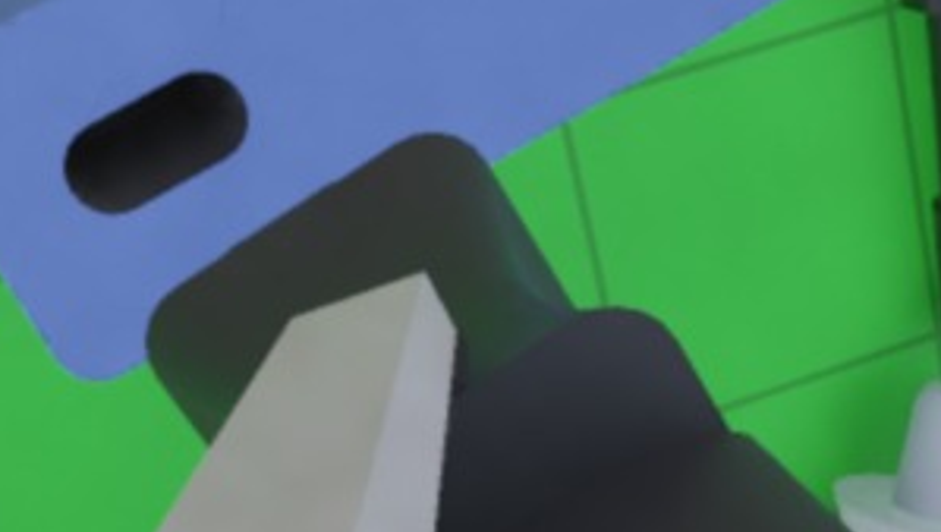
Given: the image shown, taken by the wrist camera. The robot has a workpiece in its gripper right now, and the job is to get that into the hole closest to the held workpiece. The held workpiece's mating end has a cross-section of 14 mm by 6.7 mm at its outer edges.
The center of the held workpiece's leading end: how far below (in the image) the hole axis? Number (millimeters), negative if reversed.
0

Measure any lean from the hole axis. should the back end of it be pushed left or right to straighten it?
right

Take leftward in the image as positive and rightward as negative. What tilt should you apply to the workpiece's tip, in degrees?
2°

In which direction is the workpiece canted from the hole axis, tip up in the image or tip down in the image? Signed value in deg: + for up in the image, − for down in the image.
1

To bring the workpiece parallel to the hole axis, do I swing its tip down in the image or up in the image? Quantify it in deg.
down, 1°

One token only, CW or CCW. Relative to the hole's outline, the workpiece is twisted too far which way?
CCW

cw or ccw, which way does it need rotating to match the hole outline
cw
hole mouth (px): [157, 143]
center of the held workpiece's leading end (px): [306, 256]
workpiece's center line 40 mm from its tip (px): [484, 493]
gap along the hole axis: 33 mm
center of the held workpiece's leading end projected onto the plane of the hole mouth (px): [192, 135]
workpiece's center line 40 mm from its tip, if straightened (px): [512, 476]
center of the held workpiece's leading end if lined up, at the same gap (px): [266, 266]
